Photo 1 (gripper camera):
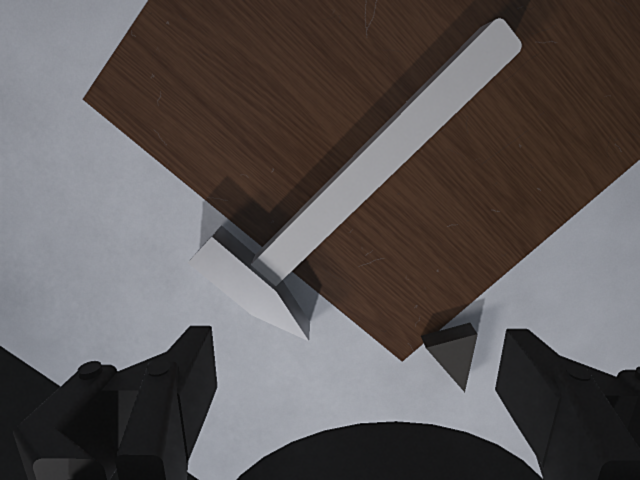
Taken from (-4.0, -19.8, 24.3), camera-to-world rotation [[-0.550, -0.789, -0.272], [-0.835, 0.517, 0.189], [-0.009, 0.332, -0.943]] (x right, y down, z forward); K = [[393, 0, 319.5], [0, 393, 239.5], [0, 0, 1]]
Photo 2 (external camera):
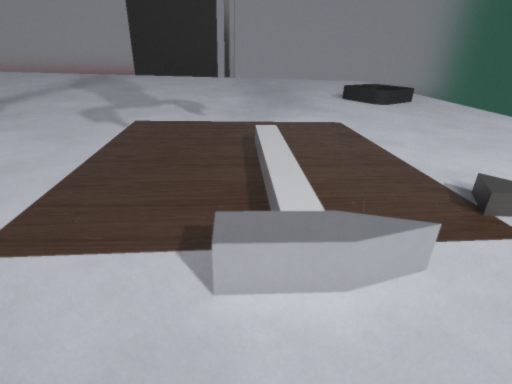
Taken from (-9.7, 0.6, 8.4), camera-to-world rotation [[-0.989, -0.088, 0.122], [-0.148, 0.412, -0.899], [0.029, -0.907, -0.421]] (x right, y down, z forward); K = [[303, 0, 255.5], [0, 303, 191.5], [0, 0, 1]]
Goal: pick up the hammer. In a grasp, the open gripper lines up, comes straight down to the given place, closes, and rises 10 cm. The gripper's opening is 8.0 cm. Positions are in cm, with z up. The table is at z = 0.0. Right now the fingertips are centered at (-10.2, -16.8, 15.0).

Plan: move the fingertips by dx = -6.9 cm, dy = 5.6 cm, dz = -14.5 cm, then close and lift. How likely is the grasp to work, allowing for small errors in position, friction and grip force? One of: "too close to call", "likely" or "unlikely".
unlikely
